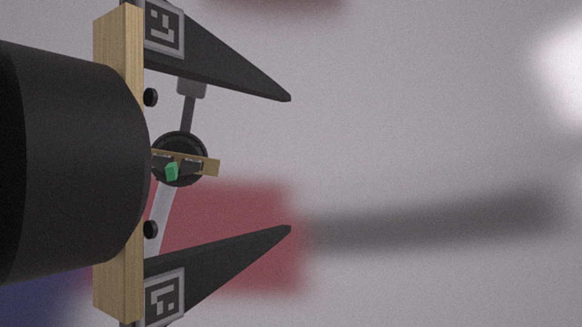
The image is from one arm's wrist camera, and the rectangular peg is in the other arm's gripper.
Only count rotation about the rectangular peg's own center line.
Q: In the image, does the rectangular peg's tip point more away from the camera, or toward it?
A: Toward
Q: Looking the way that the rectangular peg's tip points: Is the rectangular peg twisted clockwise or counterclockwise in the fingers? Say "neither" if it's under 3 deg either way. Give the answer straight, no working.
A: Clockwise
